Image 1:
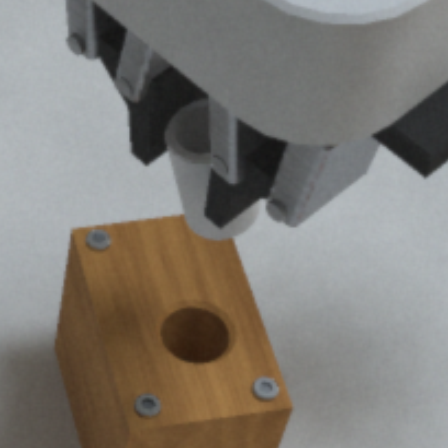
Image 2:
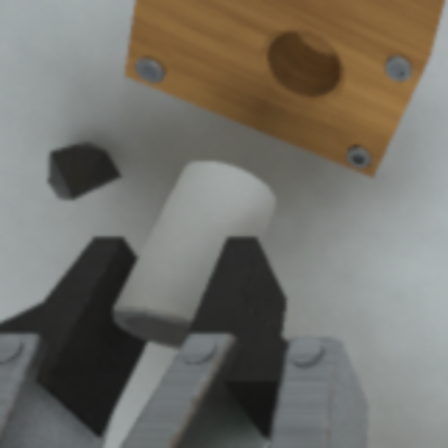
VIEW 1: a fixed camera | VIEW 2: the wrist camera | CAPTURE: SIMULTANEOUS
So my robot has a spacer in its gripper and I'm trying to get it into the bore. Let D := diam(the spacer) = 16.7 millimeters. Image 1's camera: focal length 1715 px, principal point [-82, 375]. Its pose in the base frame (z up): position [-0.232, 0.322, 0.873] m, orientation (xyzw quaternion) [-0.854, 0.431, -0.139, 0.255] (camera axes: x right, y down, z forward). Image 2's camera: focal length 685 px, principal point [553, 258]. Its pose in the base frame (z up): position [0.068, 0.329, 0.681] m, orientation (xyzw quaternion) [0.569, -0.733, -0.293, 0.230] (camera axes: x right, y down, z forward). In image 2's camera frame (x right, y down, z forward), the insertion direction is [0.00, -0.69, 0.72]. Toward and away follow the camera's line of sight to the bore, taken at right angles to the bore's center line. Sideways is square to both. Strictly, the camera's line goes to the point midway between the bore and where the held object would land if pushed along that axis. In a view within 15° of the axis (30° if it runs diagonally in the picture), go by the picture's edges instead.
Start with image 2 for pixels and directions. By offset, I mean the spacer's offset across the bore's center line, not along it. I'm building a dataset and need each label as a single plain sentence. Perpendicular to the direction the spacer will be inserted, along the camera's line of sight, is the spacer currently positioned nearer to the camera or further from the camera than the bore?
It is positioned further from the camera.
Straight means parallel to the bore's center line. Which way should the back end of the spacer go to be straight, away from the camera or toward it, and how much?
Toward the camera, 17 degrees.
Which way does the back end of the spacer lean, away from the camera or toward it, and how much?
Away from the camera, 17 degrees.
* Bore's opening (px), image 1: [195, 331]
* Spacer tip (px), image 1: [221, 208]
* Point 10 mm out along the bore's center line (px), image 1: [202, 307]
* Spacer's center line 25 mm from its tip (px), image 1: [207, 142]
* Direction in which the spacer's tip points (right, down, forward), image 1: [0.27, 0.47, 0.84]
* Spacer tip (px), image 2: [230, 189]
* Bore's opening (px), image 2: [303, 68]
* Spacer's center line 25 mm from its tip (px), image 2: [176, 308]
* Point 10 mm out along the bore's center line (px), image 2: [291, 90]
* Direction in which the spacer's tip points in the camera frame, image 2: [0.12, -0.85, 0.51]
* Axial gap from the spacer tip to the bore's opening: 46.0 mm
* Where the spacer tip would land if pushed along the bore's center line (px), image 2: [296, 68]
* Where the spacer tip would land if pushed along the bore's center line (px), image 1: [191, 327]
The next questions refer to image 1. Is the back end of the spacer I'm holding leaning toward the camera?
Yes.
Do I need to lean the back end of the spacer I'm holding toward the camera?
No.
